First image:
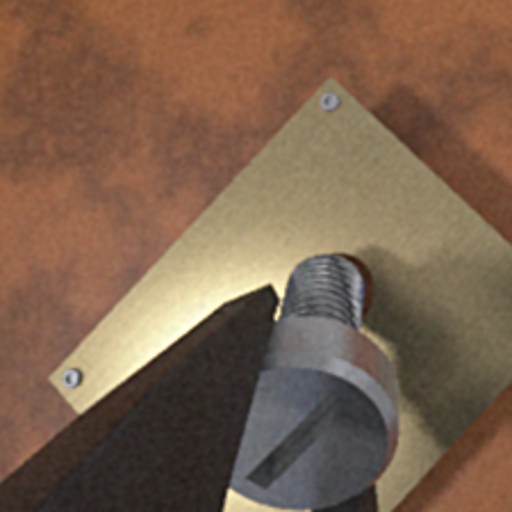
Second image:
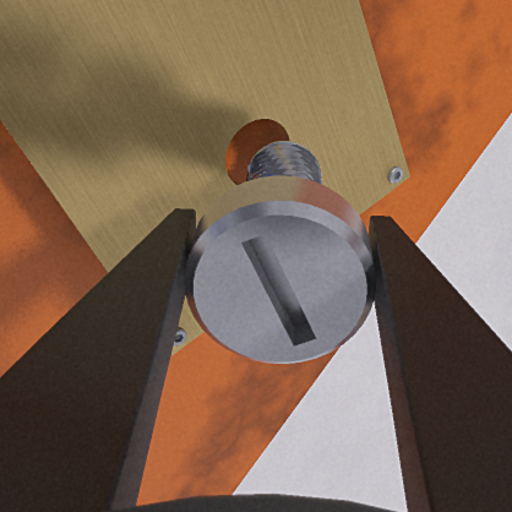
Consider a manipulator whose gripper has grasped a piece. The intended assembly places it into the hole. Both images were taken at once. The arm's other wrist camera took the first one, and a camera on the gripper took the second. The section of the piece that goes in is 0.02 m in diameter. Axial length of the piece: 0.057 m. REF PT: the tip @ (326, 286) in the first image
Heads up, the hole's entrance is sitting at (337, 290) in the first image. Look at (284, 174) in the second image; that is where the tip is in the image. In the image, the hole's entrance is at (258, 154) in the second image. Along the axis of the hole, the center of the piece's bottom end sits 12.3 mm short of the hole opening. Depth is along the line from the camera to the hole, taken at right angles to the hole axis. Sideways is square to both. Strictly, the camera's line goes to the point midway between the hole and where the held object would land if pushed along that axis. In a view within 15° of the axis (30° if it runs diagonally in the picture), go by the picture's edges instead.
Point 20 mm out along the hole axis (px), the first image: (313, 290)
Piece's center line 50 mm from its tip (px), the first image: (302, 416)
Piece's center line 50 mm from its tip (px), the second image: (280, 273)
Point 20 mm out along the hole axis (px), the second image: (298, 182)
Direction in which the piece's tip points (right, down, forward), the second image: [0.00, -0.44, 0.90]
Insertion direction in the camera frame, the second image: [-0.54, -0.40, 0.74]
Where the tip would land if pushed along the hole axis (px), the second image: (260, 157)
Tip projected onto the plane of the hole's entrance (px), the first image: (340, 286)

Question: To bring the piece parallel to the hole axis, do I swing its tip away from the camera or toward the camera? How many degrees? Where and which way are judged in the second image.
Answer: Toward, 27°

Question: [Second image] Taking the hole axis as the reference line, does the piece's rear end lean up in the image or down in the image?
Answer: Down

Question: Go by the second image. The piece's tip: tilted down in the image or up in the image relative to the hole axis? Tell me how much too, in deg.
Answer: Up, 20°

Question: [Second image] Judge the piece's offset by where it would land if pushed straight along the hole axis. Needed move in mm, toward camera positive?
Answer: 1 mm

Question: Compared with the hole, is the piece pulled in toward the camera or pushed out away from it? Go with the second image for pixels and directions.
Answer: Pushed out

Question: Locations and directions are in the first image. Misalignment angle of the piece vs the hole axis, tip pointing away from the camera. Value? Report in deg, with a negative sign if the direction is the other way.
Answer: 13

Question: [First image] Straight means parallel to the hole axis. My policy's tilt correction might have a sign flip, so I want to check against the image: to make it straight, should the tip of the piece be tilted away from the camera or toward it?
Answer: The tip should be tilted toward the camera.

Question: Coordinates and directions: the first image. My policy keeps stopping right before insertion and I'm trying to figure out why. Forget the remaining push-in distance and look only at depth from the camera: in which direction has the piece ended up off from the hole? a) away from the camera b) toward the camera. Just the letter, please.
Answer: b
